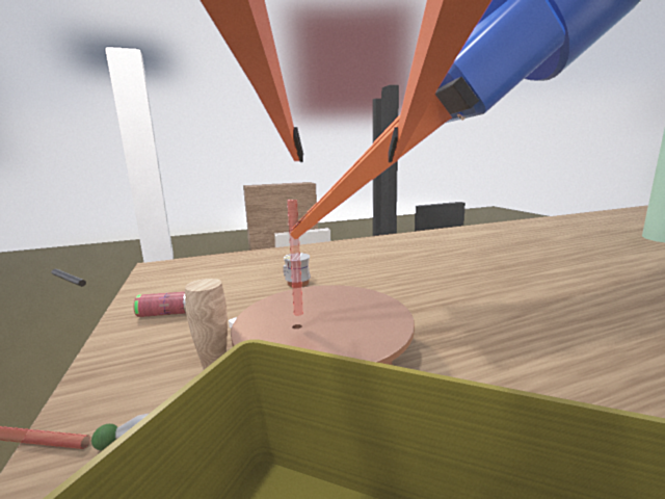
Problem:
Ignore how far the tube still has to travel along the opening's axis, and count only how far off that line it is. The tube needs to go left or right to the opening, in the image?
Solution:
Left
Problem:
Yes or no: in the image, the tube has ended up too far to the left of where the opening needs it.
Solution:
No
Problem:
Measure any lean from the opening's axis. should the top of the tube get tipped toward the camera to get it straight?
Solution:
yes
